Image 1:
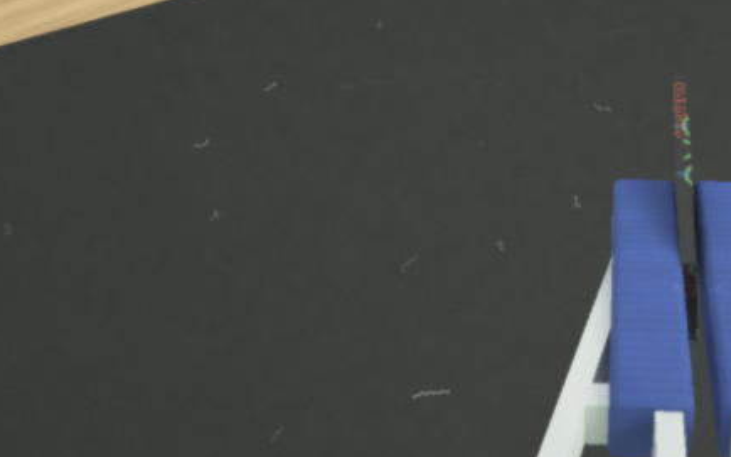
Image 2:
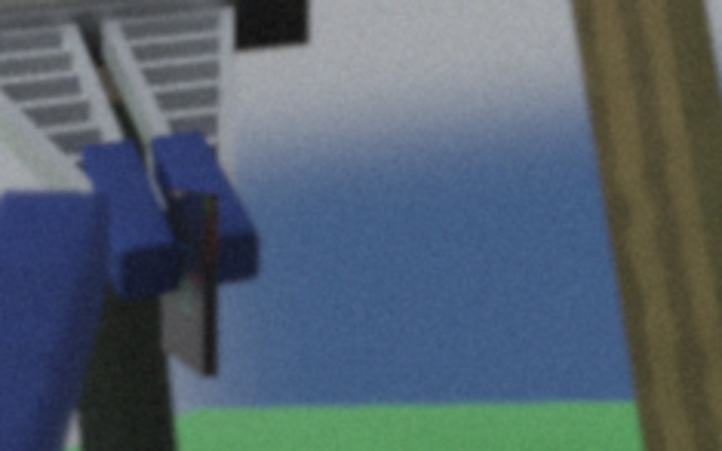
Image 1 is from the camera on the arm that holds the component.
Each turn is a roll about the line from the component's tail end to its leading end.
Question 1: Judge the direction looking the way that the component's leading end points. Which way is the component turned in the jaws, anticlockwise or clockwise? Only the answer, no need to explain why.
anticlockwise
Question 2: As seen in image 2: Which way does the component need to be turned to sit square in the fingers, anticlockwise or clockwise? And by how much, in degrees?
anticlockwise, 6 degrees
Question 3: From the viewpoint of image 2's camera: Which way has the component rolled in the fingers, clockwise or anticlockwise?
clockwise
